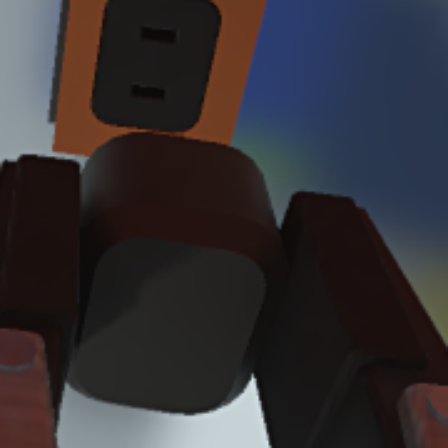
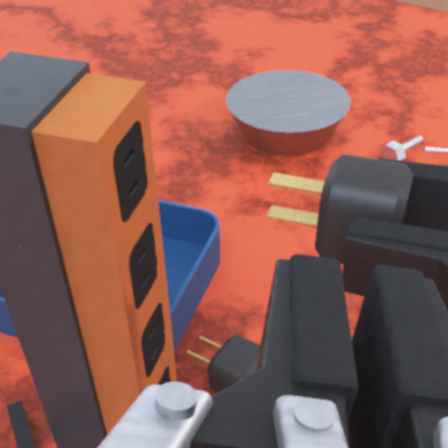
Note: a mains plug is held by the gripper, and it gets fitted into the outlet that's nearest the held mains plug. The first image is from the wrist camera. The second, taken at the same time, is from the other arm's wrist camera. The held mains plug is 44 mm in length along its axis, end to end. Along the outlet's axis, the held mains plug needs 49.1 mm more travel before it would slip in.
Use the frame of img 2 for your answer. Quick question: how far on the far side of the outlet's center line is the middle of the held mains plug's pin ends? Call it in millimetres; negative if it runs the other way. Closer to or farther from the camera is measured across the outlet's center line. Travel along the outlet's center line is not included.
-0.1
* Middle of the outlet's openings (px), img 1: (153, 64)
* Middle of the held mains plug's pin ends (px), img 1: (156, 170)
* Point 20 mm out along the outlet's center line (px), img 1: (155, 100)
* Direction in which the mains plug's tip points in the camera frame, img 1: [0.11, -0.55, 0.83]
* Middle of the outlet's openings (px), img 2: (131, 172)
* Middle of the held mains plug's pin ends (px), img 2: (269, 196)
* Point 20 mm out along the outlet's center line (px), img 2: (186, 182)
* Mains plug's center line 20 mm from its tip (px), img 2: (329, 207)
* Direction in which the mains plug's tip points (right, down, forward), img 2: [-0.95, -0.22, 0.21]
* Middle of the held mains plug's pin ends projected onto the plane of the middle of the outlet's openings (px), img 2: (131, 172)
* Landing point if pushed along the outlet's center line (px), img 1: (153, 65)
